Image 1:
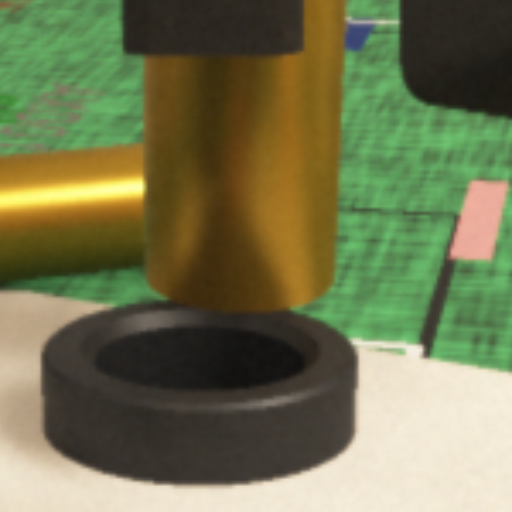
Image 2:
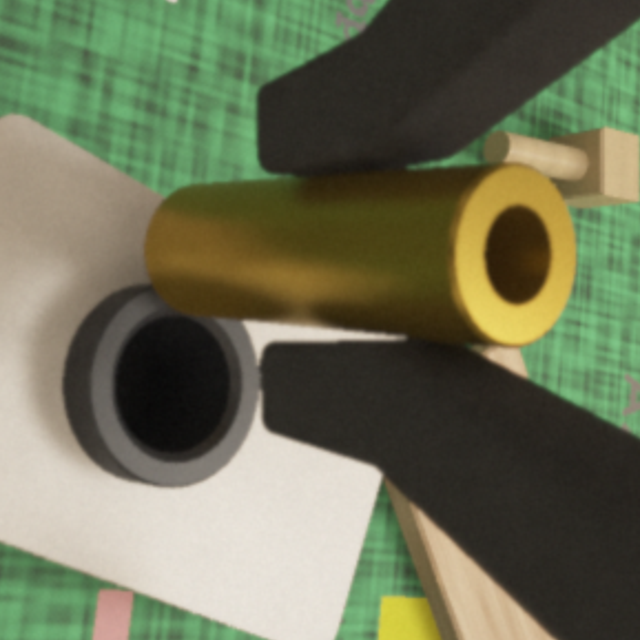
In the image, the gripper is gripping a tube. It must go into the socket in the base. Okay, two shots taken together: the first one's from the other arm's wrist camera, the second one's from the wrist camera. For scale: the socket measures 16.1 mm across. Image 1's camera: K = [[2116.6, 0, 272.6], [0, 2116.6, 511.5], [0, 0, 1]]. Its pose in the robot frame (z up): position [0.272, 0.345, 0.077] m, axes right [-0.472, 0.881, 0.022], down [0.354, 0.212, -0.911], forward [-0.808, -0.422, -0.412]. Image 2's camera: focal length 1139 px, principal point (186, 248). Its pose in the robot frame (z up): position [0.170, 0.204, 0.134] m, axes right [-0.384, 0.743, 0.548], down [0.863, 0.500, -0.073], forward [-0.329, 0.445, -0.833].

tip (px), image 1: (239, 274)
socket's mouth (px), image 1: (200, 348)
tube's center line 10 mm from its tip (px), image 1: (242, 158)
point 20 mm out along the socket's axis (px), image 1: (202, 85)
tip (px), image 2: (201, 249)
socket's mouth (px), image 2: (179, 384)
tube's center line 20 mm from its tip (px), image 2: (309, 251)
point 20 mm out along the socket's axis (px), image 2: (286, 389)
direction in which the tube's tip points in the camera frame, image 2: [-0.55, -0.01, 0.84]
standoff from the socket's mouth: 0.8 mm
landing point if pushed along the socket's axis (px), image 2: (197, 250)
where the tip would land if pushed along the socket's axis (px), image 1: (239, 283)

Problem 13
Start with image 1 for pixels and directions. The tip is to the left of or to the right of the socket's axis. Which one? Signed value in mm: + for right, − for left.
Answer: 3.0

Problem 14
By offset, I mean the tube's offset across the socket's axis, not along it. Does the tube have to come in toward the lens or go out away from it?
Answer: in

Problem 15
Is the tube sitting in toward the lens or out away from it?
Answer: out

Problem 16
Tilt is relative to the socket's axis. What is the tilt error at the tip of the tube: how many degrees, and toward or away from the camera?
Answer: 5° away from the camera

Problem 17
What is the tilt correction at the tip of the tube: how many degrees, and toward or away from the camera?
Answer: 5° toward the camera

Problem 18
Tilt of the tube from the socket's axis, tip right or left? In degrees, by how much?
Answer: 0°
